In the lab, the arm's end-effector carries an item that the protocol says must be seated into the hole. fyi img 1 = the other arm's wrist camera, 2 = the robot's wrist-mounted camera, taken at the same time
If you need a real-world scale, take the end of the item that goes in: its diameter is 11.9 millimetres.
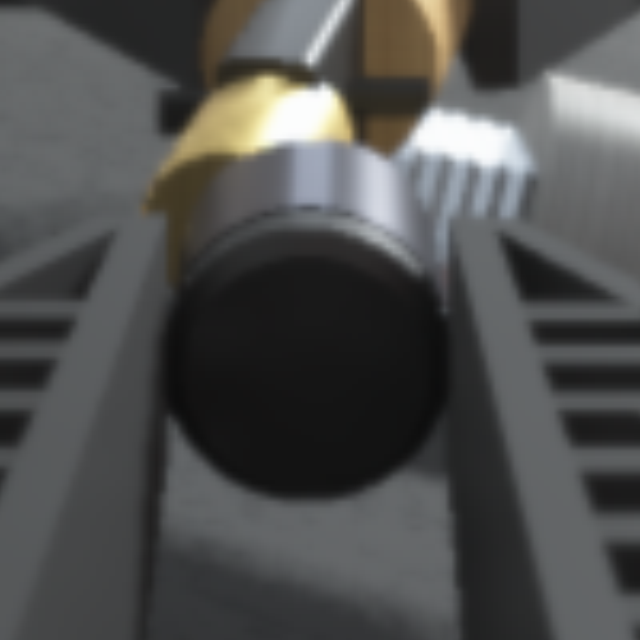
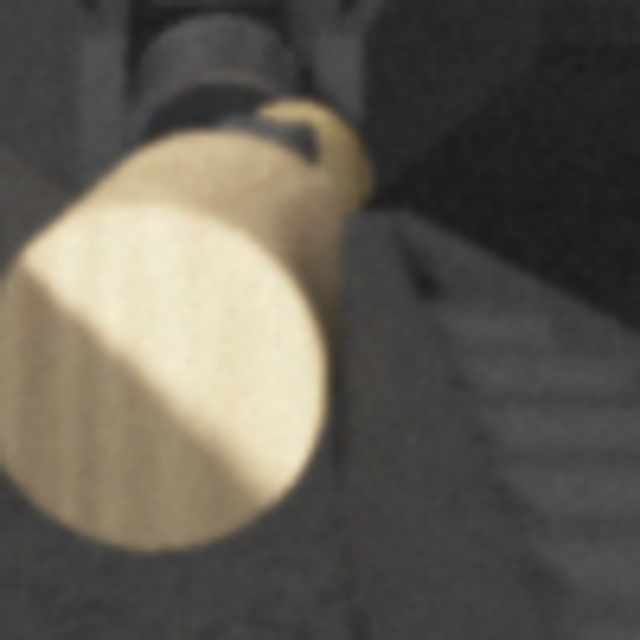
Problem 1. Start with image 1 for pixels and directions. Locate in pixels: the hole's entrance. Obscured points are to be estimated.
[310, 259]
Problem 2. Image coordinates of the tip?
[223, 231]
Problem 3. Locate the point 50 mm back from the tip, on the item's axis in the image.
[336, 35]
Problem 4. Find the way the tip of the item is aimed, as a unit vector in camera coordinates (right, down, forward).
[-0.12, 0.32, -0.94]
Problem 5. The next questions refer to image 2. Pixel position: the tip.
[295, 175]
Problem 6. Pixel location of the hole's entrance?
[222, 165]
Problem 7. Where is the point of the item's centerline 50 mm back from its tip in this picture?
[198, 308]
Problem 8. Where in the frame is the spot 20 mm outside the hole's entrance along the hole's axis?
[223, 228]
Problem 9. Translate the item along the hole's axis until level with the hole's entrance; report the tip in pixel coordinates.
[293, 159]
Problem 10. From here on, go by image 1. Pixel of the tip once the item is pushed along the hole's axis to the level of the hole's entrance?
[220, 253]
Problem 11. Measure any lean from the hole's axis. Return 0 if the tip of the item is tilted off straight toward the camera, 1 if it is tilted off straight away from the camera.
1
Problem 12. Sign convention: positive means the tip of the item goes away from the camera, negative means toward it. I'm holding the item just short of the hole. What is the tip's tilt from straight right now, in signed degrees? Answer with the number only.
5
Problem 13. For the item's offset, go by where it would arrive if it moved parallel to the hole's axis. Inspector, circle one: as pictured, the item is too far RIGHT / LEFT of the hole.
Left
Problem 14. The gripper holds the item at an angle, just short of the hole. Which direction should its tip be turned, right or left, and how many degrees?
Right, 8 degrees
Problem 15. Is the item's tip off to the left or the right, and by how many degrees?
The left, 8°
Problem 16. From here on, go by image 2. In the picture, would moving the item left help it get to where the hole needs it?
Yes
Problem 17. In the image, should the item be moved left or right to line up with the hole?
Left
